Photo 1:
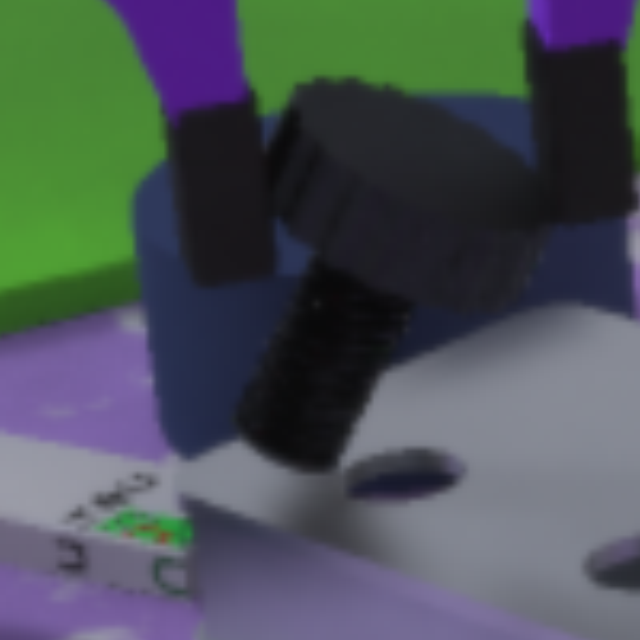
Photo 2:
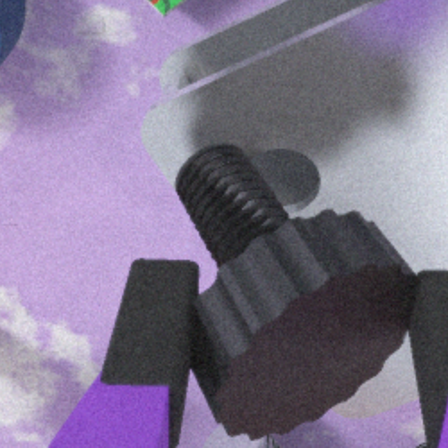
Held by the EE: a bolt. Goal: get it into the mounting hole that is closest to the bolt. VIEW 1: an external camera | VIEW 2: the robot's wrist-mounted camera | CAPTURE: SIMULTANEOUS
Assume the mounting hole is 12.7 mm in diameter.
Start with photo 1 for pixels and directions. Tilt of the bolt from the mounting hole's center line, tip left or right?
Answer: Left

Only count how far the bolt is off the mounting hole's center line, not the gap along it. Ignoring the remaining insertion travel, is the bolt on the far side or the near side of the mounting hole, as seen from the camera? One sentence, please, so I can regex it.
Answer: It is on the far side.

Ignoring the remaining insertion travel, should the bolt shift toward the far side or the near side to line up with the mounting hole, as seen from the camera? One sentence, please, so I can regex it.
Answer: It should shift toward the near side.

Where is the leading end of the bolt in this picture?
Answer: (283, 442)

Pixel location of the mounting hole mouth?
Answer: (402, 475)

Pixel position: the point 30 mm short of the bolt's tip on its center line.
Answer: (408, 190)

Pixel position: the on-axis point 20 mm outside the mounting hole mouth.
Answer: (380, 290)

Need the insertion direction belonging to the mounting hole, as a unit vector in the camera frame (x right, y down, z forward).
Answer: [0.06, 0.92, 0.39]

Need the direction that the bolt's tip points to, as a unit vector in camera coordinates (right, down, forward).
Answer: [-0.45, 0.83, 0.33]

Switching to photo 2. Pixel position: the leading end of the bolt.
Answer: (210, 171)

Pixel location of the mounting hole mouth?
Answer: (280, 182)

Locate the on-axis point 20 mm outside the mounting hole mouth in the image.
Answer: (277, 272)

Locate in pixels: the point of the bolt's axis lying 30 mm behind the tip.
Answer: (307, 326)

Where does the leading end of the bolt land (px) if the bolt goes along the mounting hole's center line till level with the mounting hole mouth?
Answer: (212, 157)

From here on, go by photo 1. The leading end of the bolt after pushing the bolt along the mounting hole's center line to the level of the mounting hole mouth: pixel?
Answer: (288, 478)
